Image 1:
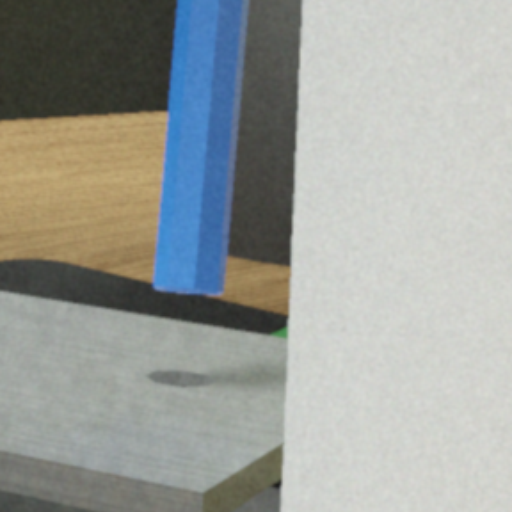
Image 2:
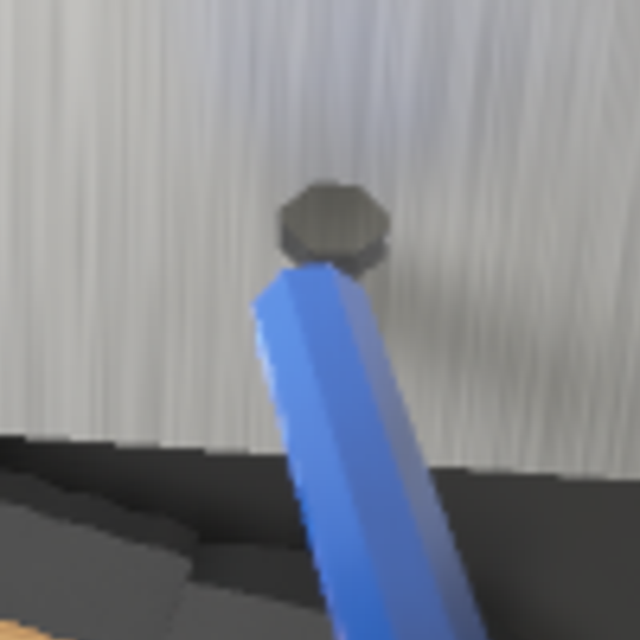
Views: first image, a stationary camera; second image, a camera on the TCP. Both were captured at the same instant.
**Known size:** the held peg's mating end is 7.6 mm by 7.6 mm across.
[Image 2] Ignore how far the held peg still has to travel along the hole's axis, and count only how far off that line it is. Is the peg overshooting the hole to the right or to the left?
left
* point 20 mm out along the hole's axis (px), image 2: [321, 383]
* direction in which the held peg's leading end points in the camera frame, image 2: [-0.20, -0.50, 0.84]
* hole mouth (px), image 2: [334, 232]
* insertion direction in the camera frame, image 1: [-0.07, 0.98, 0.17]
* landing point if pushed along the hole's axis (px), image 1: [180, 381]
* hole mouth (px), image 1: [180, 378]
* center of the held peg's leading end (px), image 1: [188, 292]
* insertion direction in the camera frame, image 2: [-0.01, -0.55, 0.83]
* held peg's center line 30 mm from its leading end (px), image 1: [210, 33]
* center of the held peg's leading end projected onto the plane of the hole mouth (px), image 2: [317, 237]
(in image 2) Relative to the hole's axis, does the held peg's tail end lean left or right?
right
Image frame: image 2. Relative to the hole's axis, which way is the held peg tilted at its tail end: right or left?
right
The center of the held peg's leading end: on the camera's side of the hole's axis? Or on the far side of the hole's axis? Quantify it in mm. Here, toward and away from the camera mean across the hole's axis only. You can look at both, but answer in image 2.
far side, 1 mm
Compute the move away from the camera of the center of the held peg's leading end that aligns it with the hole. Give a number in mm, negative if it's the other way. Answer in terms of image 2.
-1
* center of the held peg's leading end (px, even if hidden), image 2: [309, 313]
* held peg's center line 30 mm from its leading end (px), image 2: [382, 546]
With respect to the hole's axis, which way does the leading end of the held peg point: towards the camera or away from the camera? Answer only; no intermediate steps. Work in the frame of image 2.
away
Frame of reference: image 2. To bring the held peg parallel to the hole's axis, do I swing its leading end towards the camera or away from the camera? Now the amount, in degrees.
towards, 4°
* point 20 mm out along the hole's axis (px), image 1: [194, 209]
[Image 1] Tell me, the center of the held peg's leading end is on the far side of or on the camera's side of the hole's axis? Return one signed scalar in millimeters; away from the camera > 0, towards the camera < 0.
-1
